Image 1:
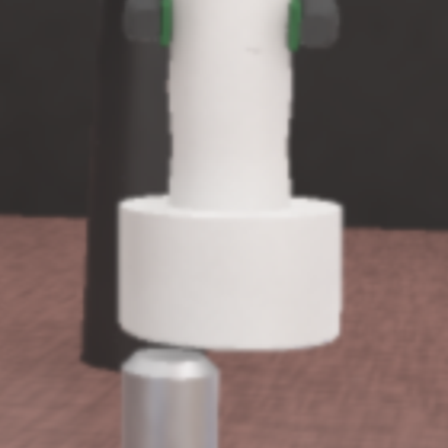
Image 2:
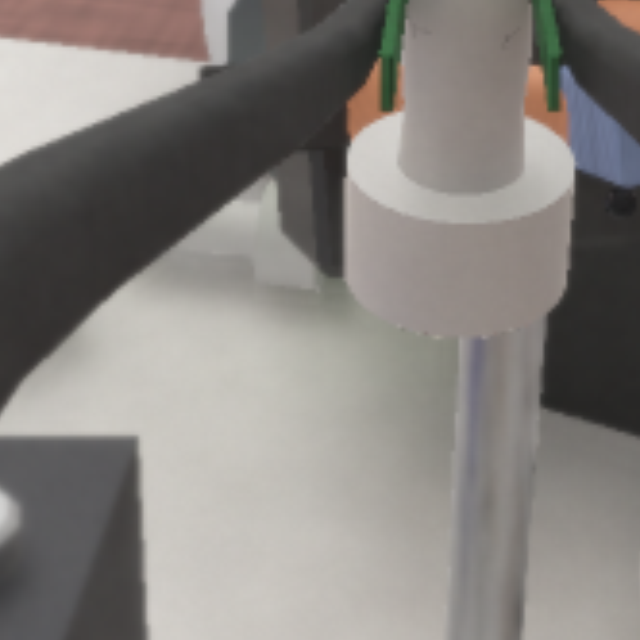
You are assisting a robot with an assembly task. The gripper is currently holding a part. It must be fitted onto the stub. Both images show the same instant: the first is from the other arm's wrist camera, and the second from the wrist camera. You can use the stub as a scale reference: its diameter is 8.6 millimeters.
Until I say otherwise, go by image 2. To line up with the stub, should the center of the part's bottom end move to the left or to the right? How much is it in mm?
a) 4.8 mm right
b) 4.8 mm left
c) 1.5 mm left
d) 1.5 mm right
a

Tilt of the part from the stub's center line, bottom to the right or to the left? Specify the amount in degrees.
0.0 degrees

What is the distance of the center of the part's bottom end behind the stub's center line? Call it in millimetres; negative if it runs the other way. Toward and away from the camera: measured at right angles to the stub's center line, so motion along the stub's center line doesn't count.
-10.8

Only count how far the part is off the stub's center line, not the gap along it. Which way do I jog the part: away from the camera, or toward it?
away
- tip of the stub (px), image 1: (170, 355)
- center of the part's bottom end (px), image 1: (228, 329)
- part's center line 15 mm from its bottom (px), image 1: (229, 175)
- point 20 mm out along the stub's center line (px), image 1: (170, 135)
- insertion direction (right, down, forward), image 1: [0.01, 1.00, 0.05]
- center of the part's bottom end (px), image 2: (455, 273)
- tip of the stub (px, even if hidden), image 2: (509, 217)
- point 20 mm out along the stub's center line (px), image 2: (520, 36)
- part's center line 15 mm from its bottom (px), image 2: (462, 132)
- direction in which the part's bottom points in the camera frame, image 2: [-0.05, 0.90, 0.42]
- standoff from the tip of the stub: 0.6 mm
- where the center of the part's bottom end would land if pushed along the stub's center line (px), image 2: (455, 278)
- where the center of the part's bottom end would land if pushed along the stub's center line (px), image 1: (228, 335)

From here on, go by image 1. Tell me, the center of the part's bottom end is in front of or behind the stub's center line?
behind

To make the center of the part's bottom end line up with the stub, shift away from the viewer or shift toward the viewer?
toward
